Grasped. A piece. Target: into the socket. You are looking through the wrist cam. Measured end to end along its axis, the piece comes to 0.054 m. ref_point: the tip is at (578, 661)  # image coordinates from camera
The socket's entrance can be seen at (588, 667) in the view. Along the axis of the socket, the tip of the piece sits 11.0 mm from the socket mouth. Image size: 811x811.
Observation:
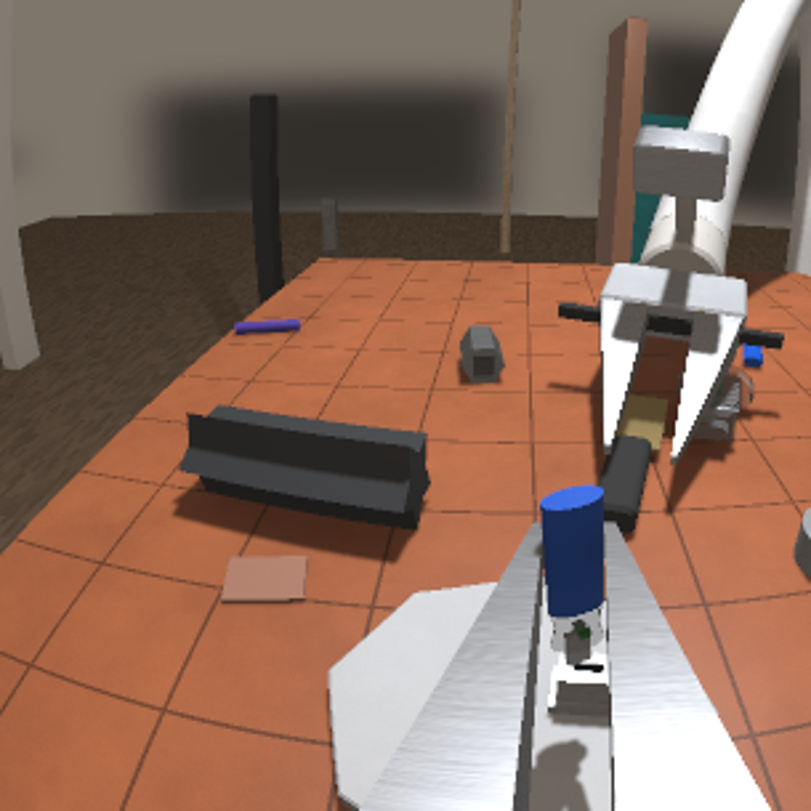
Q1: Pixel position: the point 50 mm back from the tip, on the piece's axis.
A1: (573, 511)
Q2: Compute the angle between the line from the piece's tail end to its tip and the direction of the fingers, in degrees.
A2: 90.0 deg
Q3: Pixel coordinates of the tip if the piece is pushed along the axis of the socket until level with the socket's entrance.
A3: (576, 685)
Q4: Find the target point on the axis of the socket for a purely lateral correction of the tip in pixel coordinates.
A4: (591, 643)
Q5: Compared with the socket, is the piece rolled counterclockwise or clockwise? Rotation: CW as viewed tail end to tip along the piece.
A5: counterclockwise
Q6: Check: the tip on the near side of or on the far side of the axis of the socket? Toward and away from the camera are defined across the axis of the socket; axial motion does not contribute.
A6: near side
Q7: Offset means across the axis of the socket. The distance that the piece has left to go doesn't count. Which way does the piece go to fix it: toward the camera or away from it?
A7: Away from the camera, 6.8 mm.
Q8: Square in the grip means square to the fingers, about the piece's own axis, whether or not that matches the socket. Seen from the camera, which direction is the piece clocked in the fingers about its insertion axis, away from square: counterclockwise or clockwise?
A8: counterclockwise
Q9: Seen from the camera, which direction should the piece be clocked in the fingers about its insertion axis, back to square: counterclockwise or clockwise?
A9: clockwise
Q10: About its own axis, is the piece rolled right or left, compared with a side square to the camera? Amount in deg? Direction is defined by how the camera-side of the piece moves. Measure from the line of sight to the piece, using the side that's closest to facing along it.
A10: Hard to tell from this view: probably between 2.0 deg left and 32.0 deg right. I'd look again from closer, or from another side.
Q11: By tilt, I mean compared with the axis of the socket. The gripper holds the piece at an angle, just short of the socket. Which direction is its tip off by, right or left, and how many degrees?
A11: Right, 4.0 degrees
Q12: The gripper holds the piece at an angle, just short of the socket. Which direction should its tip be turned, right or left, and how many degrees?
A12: Left, 4.0 degrees
